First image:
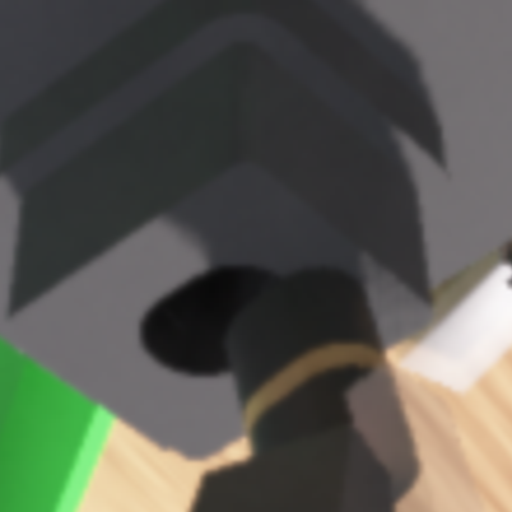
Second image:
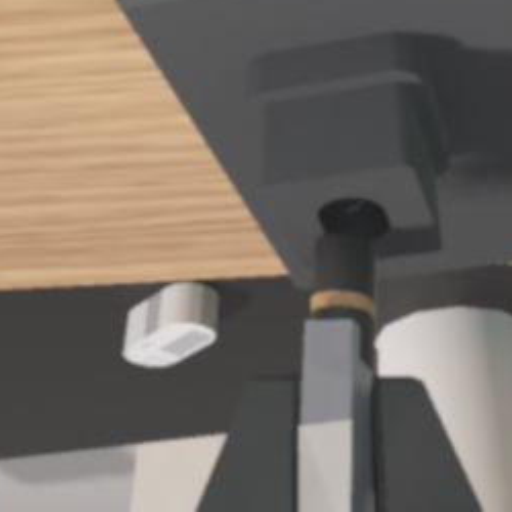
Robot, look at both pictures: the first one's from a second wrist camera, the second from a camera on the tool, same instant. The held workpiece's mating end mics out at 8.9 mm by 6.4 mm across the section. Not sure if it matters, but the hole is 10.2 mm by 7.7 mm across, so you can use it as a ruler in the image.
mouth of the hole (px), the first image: [220, 322]
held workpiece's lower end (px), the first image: [296, 317]
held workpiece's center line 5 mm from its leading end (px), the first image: [313, 381]
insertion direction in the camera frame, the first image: [-0.03, -0.60, 0.80]
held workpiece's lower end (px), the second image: [345, 246]
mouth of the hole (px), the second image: [354, 220]
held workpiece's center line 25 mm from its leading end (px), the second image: [340, 500]
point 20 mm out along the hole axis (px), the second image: [361, 411]
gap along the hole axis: 0.8 mm
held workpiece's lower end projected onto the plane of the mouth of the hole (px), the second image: [344, 239]
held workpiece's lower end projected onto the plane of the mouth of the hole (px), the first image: [295, 307]

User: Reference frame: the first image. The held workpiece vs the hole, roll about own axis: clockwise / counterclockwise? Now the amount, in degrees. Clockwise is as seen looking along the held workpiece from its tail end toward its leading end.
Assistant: 0°

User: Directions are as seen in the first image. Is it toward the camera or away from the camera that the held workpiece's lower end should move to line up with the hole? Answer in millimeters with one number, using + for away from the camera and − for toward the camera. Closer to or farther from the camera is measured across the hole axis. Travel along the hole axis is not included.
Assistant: 1.0

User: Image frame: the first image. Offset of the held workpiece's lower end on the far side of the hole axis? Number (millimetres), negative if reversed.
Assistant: -1.0

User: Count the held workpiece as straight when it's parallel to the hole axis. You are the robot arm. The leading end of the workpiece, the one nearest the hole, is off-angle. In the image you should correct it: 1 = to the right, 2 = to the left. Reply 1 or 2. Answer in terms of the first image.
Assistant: 1

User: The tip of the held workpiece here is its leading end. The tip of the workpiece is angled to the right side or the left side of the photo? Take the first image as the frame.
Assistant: It is angled to the left side.

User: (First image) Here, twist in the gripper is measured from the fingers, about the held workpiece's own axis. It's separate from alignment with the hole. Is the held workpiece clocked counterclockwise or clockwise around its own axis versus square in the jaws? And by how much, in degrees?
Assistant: counterclockwise, 16°
